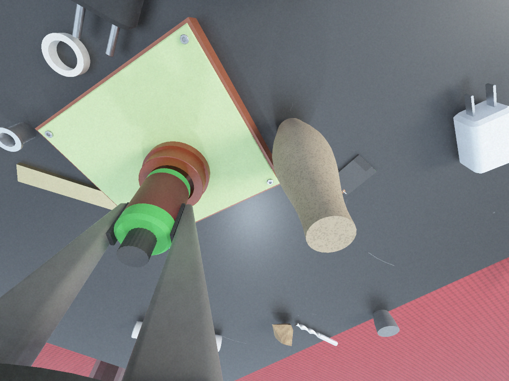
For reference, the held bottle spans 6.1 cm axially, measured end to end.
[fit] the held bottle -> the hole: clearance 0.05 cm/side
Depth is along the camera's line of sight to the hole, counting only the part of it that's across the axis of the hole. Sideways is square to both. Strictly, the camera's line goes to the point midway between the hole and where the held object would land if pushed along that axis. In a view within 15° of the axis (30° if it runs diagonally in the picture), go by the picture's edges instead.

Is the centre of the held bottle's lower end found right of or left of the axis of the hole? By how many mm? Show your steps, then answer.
Leading end at [169, 186], hole at [171, 185]
Gap along the axis ≈ 0.2 mm
Pushed straight in, it lands at [169, 185]
Its miss has a component of 1.6 px left
Scale that way ≈ 1.58 px/mm
Offset = 1.6 / 1.58 = 1.0 mm
Answer: 1.0 mm left
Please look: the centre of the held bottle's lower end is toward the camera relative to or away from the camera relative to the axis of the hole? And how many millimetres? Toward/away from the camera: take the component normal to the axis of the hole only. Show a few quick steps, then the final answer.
Leading end at [169, 186], hole at [171, 185]
Gap along the axis ≈ 0.2 mm
Pushed straight in, it lands at [169, 185]
Its miss has a component of 1.4 px away from the camera
Scale that way ≈ 1.22 px/mm
Offset = 1.4 / 1.22 = 1.1 mm
Answer: 1.1 mm away
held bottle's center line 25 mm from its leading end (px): [157, 209]
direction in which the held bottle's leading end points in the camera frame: [0.00, -0.55, 0.84]
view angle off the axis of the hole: 36°
